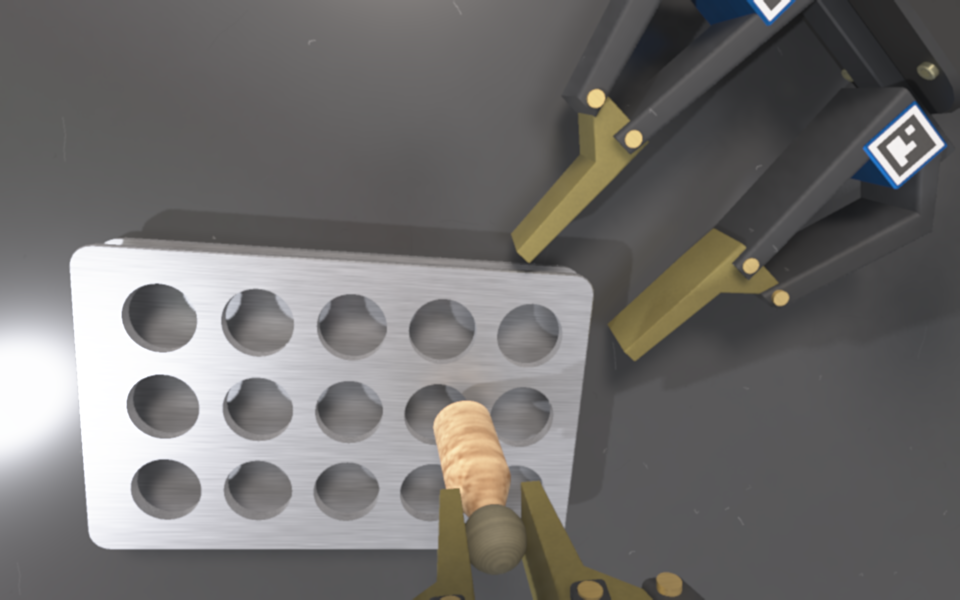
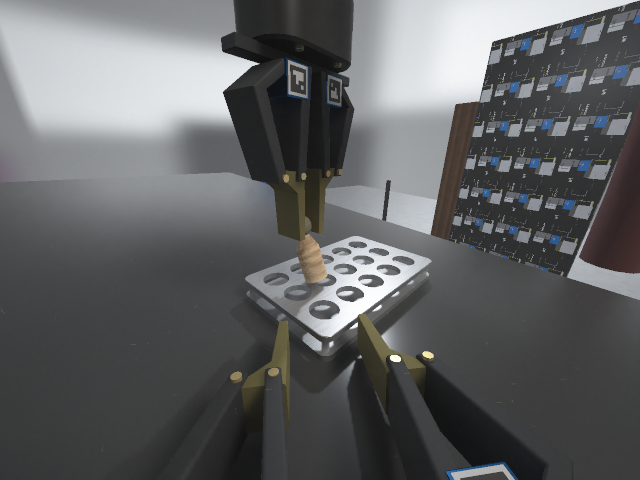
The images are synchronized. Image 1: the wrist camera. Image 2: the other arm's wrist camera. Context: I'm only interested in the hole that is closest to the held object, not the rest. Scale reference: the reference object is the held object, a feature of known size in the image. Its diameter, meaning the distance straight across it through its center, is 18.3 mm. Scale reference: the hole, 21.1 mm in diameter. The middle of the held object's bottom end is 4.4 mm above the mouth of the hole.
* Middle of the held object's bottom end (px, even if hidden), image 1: [462, 423]
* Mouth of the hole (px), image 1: [437, 414]
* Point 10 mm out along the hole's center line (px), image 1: [438, 428]
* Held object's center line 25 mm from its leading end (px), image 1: [478, 481]
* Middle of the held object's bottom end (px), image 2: [316, 278]
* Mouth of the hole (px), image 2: [323, 279]
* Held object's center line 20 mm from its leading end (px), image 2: [309, 255]
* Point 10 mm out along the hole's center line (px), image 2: [323, 268]
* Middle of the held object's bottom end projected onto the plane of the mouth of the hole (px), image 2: [316, 282]
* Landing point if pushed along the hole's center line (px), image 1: [461, 417]
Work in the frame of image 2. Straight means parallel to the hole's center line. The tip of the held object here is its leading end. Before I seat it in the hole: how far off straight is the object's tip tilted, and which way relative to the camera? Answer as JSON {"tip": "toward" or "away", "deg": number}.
{"tip": "toward", "deg": 6}
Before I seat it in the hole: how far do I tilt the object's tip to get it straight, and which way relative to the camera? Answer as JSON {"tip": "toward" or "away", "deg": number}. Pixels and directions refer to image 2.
{"tip": "away", "deg": 6}
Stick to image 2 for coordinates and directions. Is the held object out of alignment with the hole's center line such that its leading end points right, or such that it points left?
Right
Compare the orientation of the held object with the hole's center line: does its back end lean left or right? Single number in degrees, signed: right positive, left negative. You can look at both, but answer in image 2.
-16
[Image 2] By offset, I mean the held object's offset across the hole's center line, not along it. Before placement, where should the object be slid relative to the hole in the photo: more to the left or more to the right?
It should be slid more to the right.
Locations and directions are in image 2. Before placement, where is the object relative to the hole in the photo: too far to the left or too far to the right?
It's too far to the left.
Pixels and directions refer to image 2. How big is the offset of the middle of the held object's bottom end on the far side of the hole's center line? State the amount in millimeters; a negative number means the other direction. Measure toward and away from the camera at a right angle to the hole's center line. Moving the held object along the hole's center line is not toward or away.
-5
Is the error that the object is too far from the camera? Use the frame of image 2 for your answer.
No
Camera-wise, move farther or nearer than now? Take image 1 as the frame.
Nearer
